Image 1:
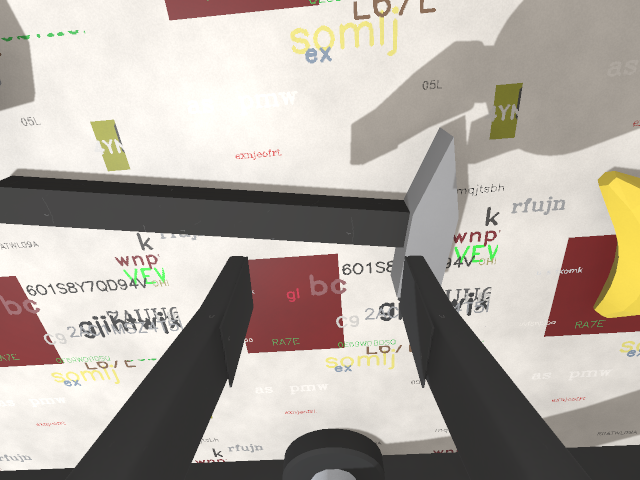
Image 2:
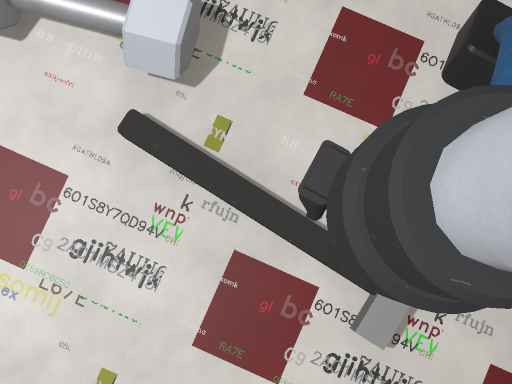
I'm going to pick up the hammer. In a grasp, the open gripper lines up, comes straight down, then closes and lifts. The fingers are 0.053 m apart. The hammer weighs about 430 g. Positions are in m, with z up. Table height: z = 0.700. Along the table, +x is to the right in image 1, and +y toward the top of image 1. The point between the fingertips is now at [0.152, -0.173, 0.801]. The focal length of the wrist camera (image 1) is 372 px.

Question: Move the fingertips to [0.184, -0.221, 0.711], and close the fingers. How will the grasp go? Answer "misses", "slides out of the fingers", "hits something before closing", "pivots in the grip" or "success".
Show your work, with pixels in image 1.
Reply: Open fingertips: [335, 266] and [420, 266]
Their height above the table: 0.011 m
Way in: a finger hits the hammer at [423, 293].
Answer: hits something before closing
